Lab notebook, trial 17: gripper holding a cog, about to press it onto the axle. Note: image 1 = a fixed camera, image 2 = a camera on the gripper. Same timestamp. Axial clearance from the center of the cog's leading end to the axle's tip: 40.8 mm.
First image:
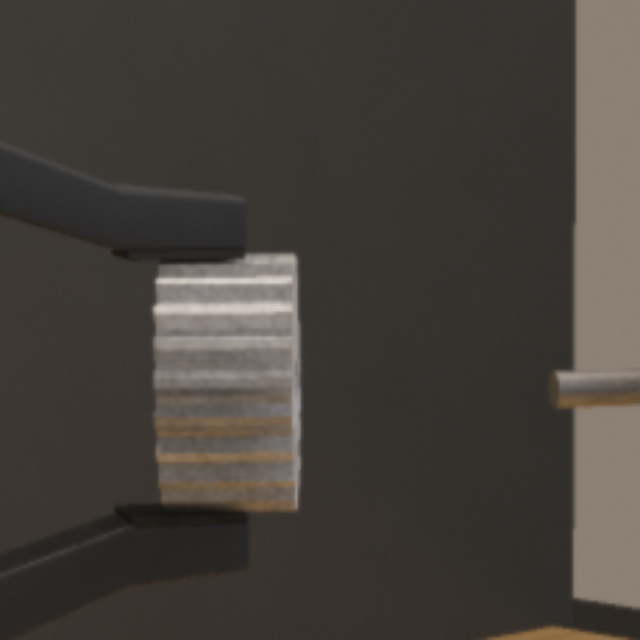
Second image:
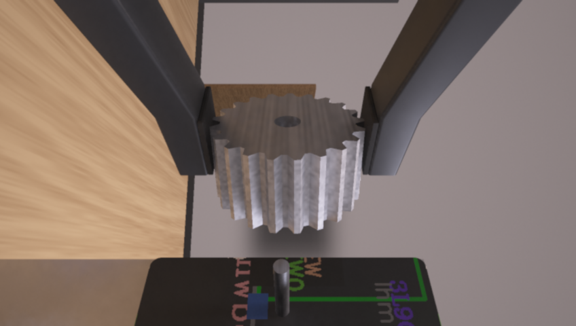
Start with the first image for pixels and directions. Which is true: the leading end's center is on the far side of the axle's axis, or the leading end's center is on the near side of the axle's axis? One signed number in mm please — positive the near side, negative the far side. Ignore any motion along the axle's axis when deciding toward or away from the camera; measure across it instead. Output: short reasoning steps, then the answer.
The first image: leading end at [296, 382], axle at [553, 389]
The second image: leading end at [288, 187], axle at [281, 266]
Let g be the gap along the axis, d the offset away from the first image's camera, and s the offset downward in the first image
s ≈ -2.6 mm
In the first image it looks 39.2 mm out along the axis: 0.95 g + 0.31 d = 39.2
In the second image it looks 21.2 mm out along the axis: 0.48 g + 0.87 d - 0.07 s = 21.2
Solving: g = 40.7 mm, d = 1.7 mm
=> -1.7
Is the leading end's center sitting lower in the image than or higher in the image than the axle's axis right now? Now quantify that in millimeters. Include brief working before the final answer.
Leading end at [296, 382], axle at [553, 389]
Gap along the axis ≈ 40.8 mm
Pushed straight on, it lands at [550, 373]
Its miss has a component of 16.5 px toward the top of the picture
Scale that way ≈ 6.43 px/mm
Offset = 16.5 / 6.43 = 2.6 mm
=> 2.6 mm higher
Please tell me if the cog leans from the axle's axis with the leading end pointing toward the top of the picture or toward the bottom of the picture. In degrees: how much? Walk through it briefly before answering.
Leading end at [296, 382]
20 mm back along its center line: [165, 383]
If it were straight, that would be at [167, 386]
The difference has a component of 3.3 px toward the top of the picture
At about 6.58 px/mm, that's 3.3 / 6.58 = 0.5 mm
Its rear end leans asin(0.5 / 20) = 1° that way, so its leading end points toward the bottom of the picture
=> 1 degree down
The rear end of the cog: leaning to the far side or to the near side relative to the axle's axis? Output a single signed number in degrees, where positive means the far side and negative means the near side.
+16
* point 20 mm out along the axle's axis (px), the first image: [430, 394]
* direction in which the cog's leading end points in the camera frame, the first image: [1.00, -0.01, -0.02]
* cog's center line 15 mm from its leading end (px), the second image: [287, 139]
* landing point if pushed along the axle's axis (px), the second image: [288, 261]
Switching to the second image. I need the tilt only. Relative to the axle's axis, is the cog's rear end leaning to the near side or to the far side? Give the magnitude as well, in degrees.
16 degrees to the far side
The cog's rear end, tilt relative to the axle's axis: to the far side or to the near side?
far side
